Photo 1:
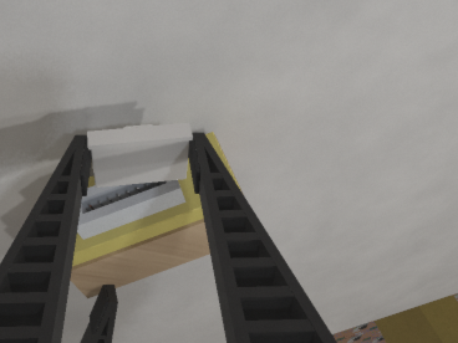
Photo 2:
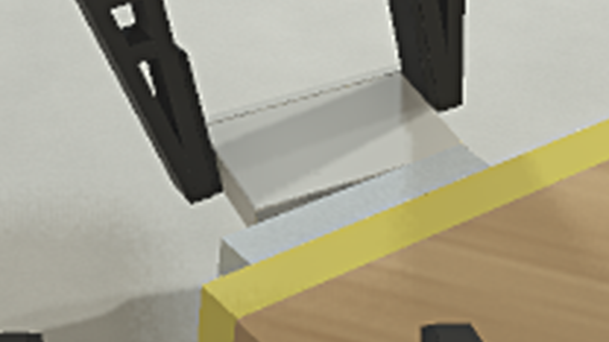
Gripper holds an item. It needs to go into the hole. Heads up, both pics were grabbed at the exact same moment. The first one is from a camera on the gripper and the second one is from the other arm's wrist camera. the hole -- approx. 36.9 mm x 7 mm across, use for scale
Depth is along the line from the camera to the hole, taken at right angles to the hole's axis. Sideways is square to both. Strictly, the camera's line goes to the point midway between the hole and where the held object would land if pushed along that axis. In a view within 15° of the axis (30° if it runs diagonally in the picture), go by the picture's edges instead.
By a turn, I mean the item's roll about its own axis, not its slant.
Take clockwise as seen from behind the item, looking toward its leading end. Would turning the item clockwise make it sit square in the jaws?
yes
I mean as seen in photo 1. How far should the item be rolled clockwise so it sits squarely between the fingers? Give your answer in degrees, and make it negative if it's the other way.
+5.2
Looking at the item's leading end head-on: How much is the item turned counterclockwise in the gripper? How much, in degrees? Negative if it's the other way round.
-5.2
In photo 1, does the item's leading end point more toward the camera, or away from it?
away
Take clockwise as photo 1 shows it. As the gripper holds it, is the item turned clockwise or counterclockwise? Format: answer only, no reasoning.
counterclockwise
